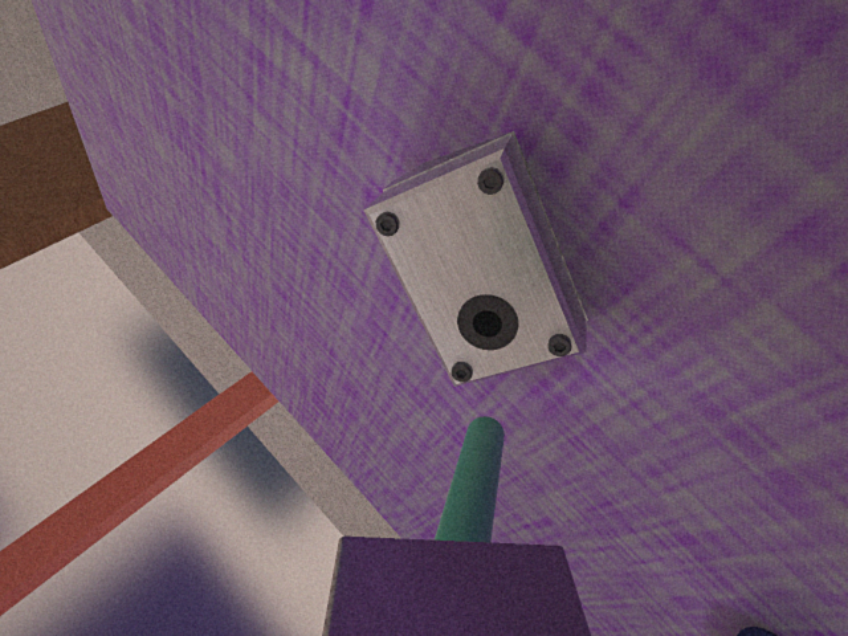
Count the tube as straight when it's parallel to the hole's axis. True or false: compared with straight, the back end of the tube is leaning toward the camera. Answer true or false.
true

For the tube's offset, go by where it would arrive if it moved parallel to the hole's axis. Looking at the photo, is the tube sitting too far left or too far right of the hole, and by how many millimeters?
Too far right, 6.3 mm

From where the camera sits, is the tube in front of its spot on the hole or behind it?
behind

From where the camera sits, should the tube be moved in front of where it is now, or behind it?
in front

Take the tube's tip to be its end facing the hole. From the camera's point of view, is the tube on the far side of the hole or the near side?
The far side
